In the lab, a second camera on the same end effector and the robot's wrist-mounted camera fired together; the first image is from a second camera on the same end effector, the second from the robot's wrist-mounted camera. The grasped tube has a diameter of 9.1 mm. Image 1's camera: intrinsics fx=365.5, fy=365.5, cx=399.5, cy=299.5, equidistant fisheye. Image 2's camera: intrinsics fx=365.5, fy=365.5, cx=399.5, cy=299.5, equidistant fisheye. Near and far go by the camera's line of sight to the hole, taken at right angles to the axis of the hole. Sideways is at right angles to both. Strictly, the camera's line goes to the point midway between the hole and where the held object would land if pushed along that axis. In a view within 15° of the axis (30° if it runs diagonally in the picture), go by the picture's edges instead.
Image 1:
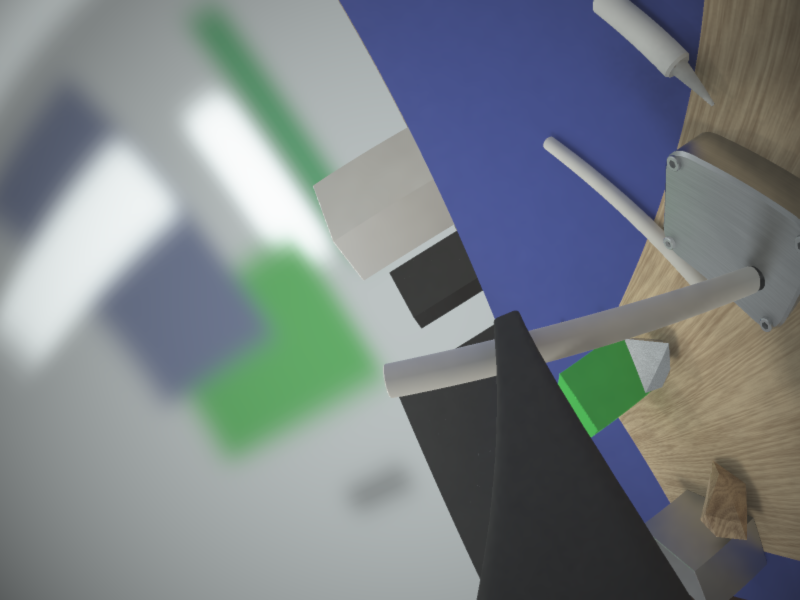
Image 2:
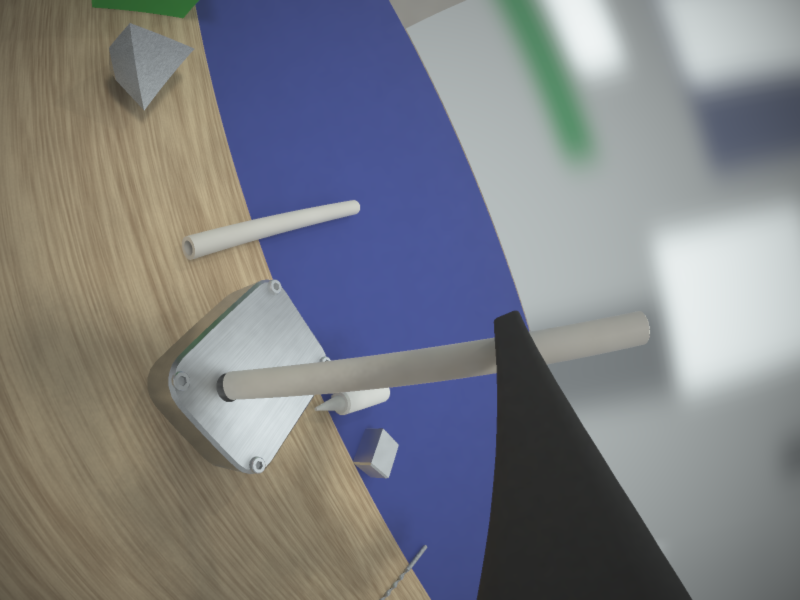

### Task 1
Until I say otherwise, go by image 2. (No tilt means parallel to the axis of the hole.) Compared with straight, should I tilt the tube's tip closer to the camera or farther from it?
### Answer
Farther from the camera.
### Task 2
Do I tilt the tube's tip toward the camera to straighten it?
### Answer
No.
